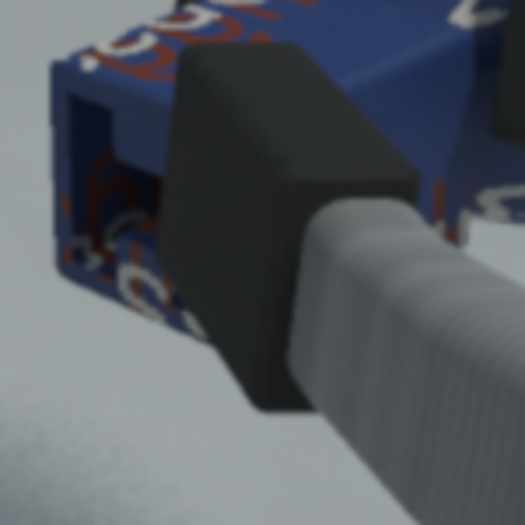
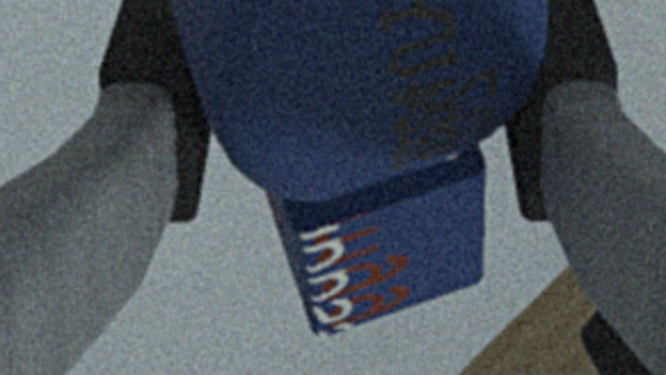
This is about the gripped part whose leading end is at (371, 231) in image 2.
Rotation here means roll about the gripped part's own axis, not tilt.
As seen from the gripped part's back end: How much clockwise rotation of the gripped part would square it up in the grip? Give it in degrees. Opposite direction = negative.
+19

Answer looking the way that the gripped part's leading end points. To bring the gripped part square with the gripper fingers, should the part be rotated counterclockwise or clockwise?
clockwise

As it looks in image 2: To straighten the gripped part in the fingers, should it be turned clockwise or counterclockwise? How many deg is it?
19° clockwise
